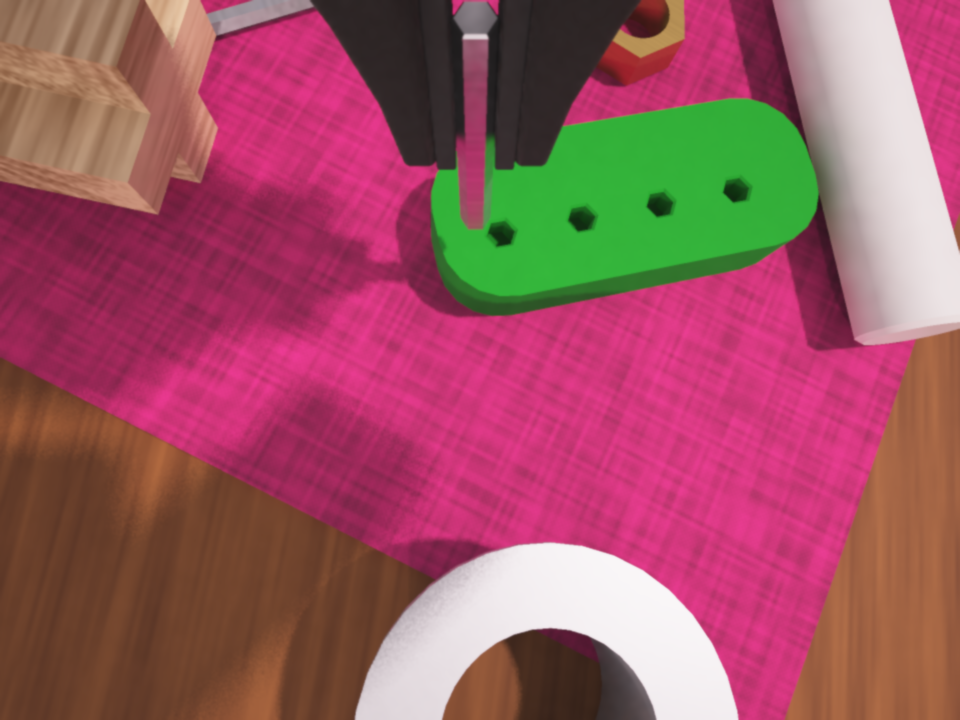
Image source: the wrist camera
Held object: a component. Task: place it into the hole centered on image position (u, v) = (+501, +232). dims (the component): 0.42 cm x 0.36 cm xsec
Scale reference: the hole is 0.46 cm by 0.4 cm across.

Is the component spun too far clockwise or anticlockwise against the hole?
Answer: clockwise
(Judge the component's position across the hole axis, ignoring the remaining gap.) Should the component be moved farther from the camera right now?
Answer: Yes
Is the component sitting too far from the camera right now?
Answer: No
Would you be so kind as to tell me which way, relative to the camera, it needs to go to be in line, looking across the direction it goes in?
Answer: Away from the camera
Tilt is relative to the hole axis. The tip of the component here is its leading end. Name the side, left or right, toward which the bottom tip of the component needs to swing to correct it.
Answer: left
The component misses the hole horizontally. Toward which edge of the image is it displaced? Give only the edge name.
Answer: left
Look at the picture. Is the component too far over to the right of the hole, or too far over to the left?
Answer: left
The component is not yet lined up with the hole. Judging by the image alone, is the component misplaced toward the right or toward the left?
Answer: Toward the left
